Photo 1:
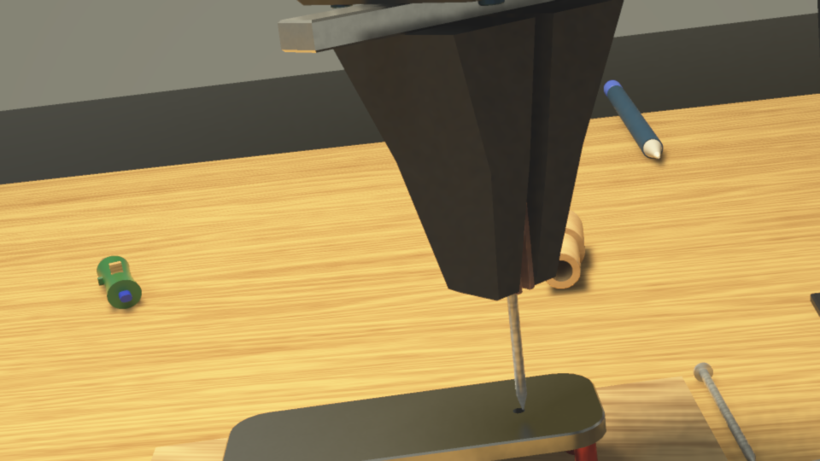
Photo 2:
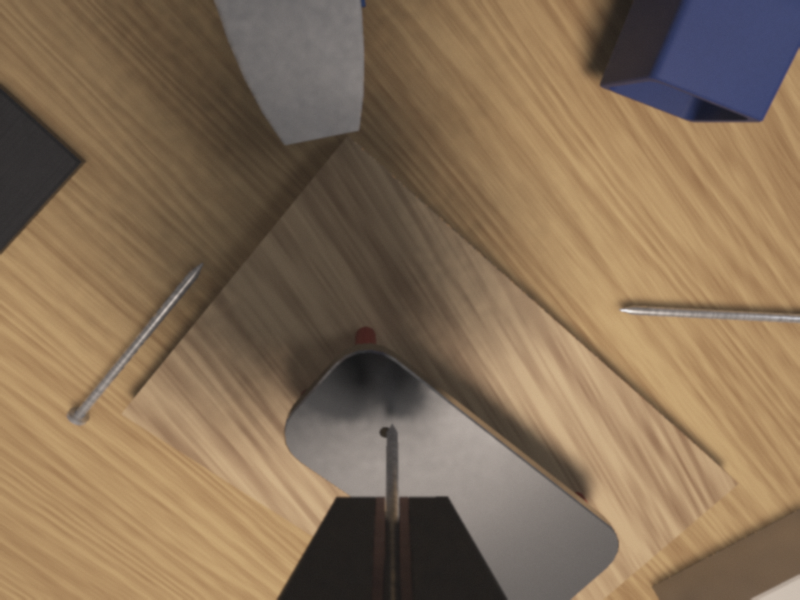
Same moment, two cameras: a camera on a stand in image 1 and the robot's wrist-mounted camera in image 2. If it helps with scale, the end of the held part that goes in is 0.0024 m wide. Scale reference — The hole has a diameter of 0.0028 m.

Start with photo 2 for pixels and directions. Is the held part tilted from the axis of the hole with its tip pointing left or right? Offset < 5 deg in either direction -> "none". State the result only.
none

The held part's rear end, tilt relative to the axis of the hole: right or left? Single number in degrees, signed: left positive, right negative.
3

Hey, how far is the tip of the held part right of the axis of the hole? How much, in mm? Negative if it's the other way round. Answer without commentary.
2

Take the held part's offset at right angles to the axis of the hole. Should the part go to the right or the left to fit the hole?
It should go to the left.

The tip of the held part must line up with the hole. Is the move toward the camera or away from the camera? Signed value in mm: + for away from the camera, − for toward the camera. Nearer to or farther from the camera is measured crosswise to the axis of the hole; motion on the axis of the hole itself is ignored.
3
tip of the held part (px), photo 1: (523, 409)
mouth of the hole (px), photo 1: (518, 410)
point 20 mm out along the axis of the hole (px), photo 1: (508, 329)
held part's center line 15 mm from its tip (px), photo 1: (516, 346)
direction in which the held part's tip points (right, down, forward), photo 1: [0.11, 0.96, 0.25]
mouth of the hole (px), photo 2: (385, 432)
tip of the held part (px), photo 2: (392, 424)
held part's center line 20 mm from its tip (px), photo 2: (392, 485)
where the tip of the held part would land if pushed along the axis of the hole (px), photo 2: (391, 420)
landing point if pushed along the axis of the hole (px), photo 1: (523, 416)

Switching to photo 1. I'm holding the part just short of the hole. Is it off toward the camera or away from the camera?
It's off toward the camera.

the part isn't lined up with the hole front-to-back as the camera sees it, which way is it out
forward, toward the camera
